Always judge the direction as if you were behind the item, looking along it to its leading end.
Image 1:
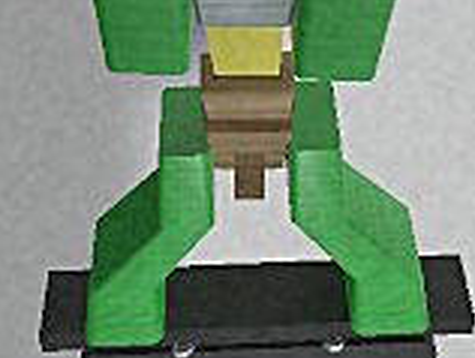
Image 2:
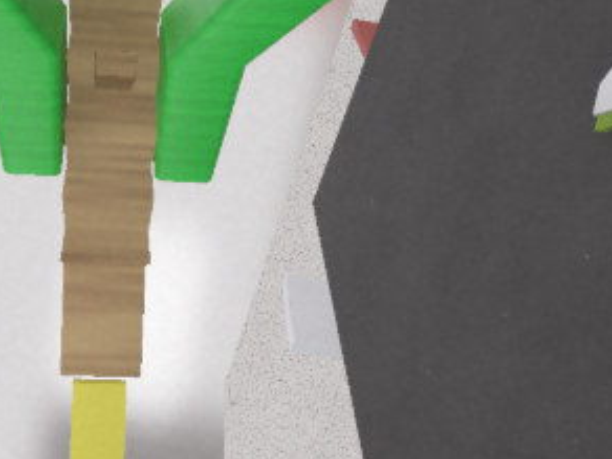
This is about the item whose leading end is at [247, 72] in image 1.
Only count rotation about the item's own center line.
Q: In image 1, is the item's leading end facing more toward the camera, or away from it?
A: toward
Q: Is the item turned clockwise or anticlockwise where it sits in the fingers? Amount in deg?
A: anticlockwise, 2°
